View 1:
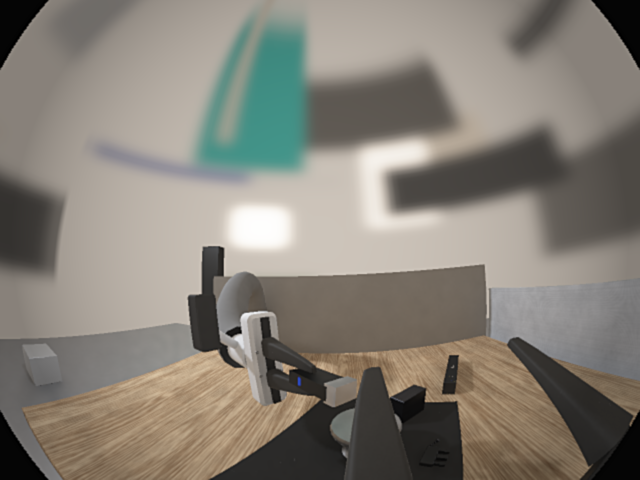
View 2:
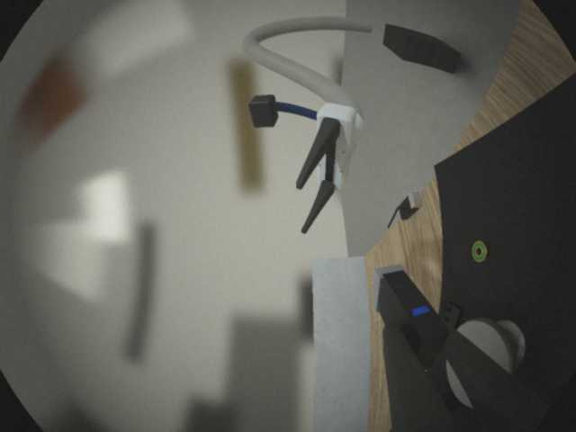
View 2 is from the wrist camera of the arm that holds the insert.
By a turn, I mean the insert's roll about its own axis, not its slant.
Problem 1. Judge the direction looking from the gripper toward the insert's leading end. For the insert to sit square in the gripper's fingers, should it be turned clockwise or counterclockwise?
Clockwise
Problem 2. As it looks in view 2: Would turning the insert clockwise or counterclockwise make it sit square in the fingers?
Clockwise
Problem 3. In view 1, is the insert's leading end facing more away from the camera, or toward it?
Toward
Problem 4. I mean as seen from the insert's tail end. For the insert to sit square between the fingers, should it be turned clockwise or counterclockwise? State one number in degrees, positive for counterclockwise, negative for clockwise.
-8
